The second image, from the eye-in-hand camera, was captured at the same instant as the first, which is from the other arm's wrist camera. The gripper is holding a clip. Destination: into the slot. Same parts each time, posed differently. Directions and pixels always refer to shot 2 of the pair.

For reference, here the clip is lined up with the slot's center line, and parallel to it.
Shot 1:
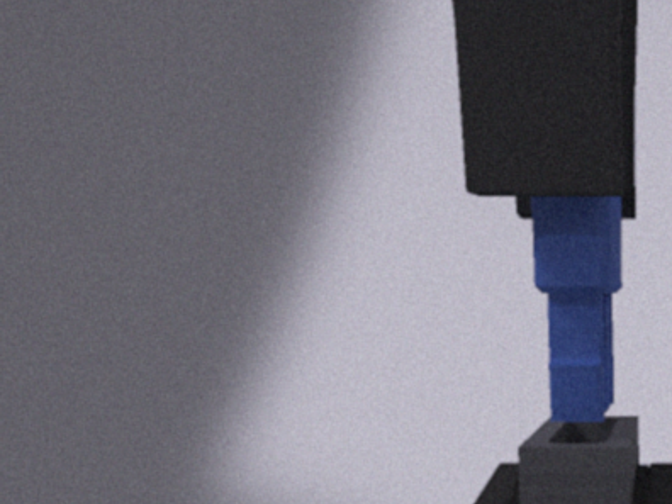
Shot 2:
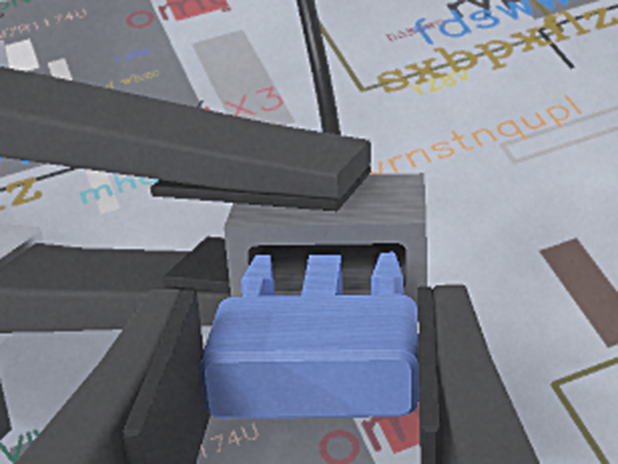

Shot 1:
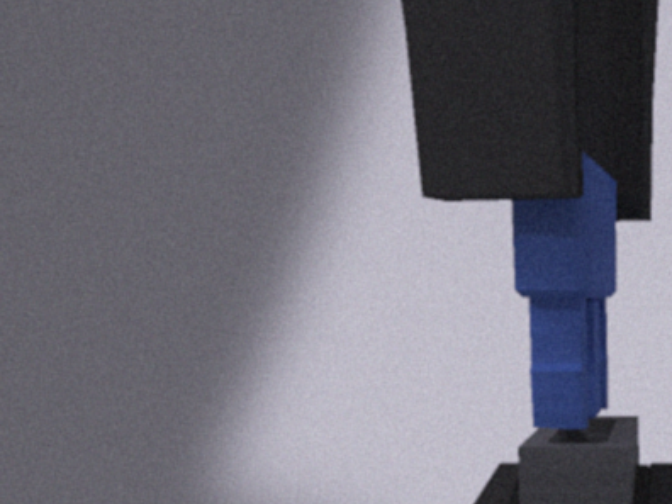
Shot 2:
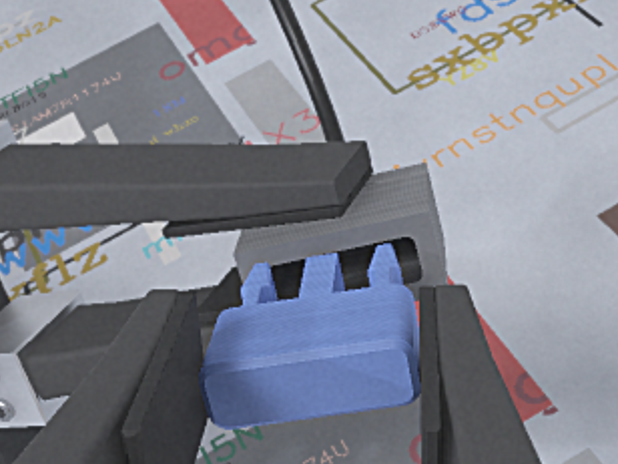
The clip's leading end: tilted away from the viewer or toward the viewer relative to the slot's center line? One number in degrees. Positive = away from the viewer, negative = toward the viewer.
0
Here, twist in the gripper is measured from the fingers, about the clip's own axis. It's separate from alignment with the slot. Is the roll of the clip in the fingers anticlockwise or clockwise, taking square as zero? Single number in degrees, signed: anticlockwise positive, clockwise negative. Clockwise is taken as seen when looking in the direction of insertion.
+8
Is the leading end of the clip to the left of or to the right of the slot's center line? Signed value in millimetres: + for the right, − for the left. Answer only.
-2.4
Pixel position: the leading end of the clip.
(326,274)
